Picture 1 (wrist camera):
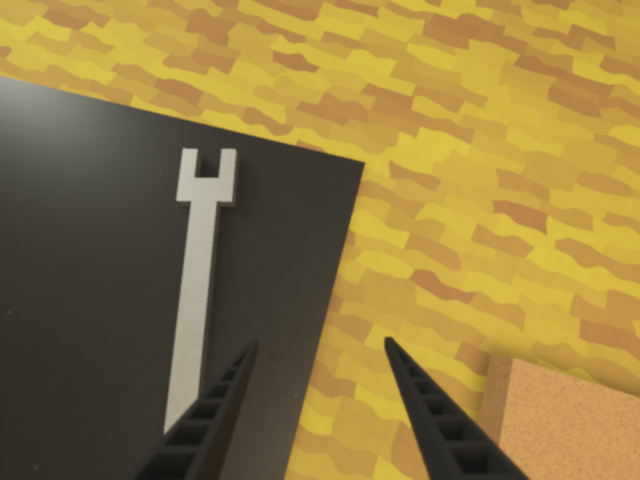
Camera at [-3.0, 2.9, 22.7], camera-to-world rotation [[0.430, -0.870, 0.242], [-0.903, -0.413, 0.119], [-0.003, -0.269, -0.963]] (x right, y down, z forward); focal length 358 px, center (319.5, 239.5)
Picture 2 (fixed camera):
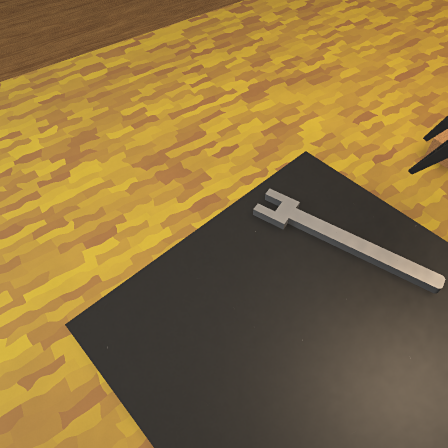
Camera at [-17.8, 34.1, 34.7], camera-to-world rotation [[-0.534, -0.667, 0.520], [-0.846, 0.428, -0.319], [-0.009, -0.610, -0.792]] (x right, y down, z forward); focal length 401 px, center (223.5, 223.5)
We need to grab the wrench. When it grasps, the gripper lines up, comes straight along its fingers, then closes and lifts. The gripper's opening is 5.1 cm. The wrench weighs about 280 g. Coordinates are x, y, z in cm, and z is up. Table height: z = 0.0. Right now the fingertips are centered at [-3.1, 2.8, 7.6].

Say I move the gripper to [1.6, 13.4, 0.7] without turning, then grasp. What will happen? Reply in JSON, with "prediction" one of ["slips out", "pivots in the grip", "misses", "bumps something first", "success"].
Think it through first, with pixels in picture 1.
Open fingertips: [168, 204] and [245, 202]
Their height above the table: 0.7 cm
Way in: clear.
The fingers overlap it by 0.4 cm from their tips.
Width at the pads: 3.5 cm
Once gripped, the pads press on it head-on.
Weight: about 280 g
Center of mass: [198, 281]
The pads can hold that.
Answer: {"prediction": "success"}

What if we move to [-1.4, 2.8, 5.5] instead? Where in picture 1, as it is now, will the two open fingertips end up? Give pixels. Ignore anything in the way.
[283, 310] and [390, 308]

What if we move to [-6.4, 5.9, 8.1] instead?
[144, 391] and [278, 388]

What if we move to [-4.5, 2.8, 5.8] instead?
[250, 373] and [365, 371]

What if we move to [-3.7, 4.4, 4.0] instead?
[236, 339] and [337, 337]

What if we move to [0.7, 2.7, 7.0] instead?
[302, 264] and [416, 262]

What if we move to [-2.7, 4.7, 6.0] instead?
[231, 318] and [343, 316]

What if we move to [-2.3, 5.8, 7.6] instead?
[204, 293] and [325, 291]

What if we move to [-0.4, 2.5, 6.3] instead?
[297, 293] and [408, 291]
